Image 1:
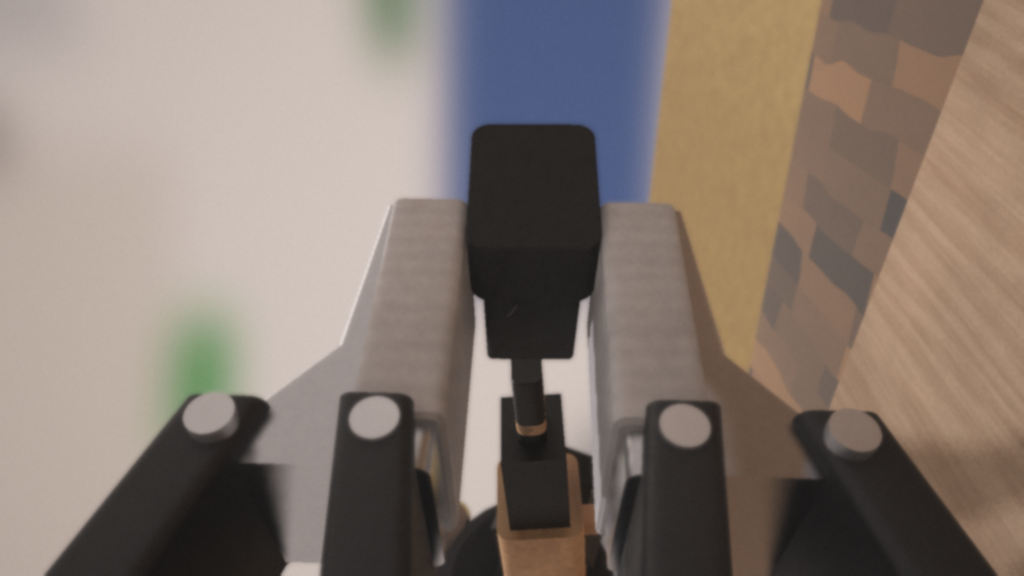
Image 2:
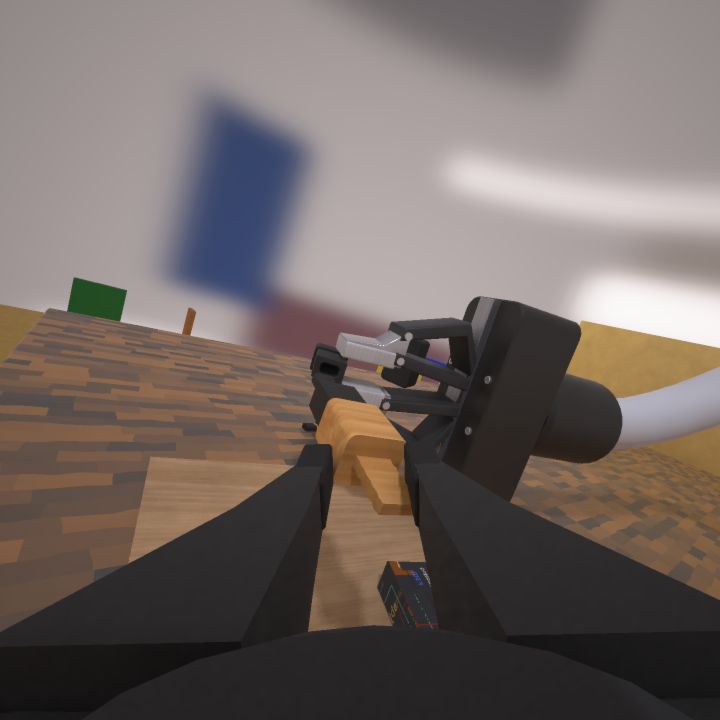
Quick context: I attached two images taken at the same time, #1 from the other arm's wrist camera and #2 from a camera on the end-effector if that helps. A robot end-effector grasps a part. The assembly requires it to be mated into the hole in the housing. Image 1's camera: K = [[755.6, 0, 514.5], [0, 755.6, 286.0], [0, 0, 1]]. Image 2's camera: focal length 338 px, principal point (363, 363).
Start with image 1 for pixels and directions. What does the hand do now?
Swing the part's rear end 5° left and 17° away from the camera, pivoting on its tip. Shift the part 4 mm toward the camera. Then guide it straight in.
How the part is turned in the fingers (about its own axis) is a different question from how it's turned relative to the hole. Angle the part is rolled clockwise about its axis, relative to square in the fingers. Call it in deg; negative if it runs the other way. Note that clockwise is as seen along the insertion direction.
24
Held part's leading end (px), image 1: (526, 364)
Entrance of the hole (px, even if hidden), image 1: (530, 311)
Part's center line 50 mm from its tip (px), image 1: (541, 524)
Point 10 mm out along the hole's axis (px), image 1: (529, 343)
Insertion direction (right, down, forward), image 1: [0.00, -0.56, -0.83]
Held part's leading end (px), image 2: (322, 379)
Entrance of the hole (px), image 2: (329, 370)
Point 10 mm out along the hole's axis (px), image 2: (329, 374)
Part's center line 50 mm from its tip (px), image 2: (357, 439)
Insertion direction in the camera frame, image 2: [-0.10, -0.23, 0.97]
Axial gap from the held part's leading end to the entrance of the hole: 24 mm
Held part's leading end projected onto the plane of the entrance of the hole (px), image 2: (322, 367)
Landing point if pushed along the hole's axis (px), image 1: (527, 291)
